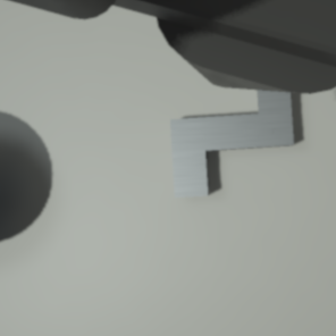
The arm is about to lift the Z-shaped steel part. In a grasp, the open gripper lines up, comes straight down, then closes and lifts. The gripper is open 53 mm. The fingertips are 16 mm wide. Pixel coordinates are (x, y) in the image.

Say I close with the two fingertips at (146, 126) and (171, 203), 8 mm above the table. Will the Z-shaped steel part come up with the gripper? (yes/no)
no
